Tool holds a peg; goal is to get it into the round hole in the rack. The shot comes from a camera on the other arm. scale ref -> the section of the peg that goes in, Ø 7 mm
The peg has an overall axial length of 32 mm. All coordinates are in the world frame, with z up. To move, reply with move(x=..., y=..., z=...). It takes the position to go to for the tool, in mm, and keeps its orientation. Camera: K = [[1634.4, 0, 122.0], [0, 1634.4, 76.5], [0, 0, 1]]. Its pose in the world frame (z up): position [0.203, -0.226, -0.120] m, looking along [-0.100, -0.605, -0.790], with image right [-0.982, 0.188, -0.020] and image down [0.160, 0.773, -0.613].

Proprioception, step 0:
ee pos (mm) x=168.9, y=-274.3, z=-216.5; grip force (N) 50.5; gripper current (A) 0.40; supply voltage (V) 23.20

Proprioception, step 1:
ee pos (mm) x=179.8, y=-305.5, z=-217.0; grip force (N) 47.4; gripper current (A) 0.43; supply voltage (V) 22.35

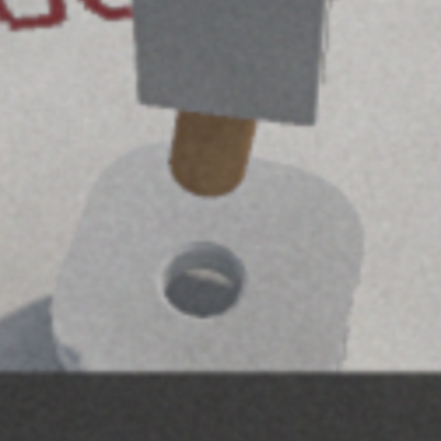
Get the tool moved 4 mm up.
move(x=179.8, y=-305.5, z=-213.0)

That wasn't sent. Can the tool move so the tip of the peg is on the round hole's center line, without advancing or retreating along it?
move(x=179.9, y=-305.6, z=-217.0)

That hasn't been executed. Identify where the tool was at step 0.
x=168.9, y=-274.3, z=-216.5
